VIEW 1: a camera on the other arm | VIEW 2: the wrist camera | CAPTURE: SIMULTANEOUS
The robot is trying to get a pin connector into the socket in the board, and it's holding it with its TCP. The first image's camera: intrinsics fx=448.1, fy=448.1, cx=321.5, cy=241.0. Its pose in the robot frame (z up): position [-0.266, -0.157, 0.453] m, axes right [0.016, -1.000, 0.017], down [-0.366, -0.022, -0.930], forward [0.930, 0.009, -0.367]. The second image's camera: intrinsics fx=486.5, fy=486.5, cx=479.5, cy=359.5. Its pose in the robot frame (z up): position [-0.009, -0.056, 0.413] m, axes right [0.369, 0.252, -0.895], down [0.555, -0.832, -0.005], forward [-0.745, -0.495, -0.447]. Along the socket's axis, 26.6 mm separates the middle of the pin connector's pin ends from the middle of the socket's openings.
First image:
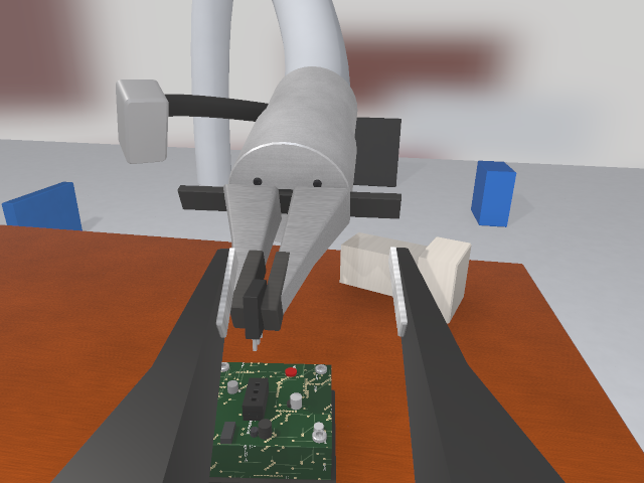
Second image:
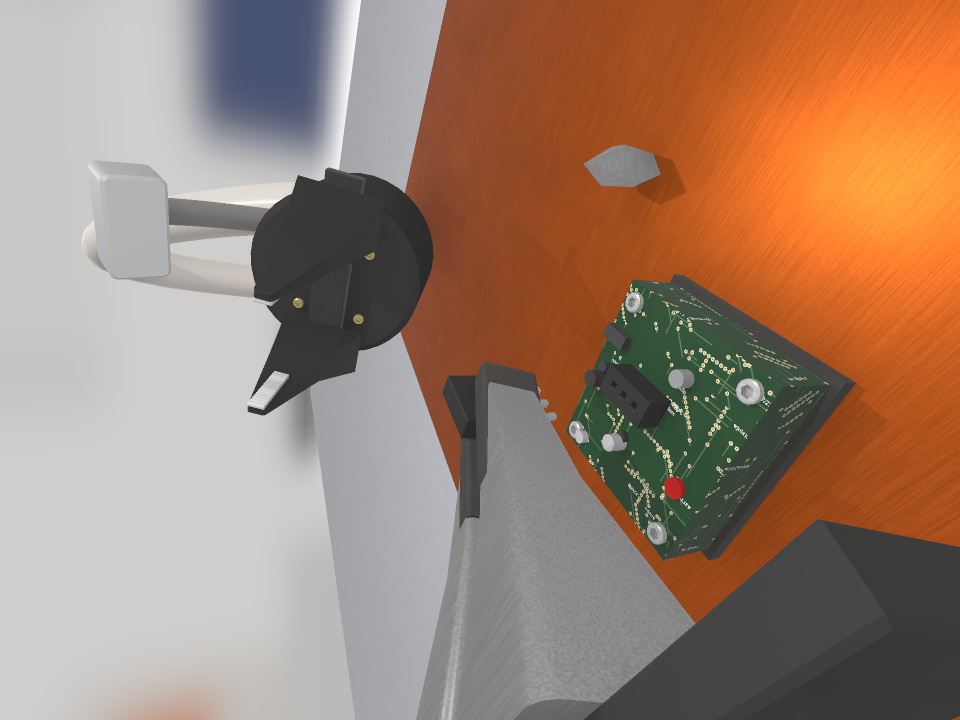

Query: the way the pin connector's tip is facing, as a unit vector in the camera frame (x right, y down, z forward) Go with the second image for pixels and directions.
[0.89, 0.02, 0.45]
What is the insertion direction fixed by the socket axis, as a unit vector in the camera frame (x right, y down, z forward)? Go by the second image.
[0.89, 0.00, 0.45]
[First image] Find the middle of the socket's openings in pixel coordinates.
(255, 391)
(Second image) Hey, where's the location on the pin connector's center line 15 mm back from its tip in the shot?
(499, 404)
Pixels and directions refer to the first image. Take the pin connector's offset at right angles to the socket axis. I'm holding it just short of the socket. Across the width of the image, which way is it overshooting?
To the right.
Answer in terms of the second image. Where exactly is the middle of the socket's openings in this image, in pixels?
(622, 395)
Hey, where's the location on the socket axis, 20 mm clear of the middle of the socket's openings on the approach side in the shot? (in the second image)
(568, 397)
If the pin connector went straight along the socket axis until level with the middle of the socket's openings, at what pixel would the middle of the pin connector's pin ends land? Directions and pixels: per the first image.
(259, 391)
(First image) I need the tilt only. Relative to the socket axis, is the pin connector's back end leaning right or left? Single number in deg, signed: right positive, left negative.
-1
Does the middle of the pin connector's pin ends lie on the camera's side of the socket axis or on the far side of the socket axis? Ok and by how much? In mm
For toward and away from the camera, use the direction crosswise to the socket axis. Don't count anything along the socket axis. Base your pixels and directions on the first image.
0.4 mm to the camera's side
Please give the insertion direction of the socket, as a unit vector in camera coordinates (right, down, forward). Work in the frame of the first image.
[-0.02, 0.93, 0.37]
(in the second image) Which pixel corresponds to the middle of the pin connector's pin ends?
(546, 403)
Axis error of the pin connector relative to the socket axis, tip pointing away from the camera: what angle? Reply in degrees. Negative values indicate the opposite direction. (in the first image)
0
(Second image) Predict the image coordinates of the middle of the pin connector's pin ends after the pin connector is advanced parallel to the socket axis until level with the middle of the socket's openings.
(620, 400)
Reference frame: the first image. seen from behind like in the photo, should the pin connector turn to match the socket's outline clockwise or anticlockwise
anticlockwise
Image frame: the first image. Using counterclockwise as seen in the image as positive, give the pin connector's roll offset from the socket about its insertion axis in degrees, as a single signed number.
-6
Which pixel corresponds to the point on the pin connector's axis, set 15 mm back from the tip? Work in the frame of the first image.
(256, 314)
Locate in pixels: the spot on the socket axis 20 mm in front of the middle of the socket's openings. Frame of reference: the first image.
(254, 355)
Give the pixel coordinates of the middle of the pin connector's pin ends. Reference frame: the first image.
(258, 343)
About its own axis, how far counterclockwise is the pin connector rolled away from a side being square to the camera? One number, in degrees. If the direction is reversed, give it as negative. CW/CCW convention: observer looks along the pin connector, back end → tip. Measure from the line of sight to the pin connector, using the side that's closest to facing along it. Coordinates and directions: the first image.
-16
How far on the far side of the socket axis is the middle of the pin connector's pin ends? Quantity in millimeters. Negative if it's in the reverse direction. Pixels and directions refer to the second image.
1.3
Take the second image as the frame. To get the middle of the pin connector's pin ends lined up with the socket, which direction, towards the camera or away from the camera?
towards
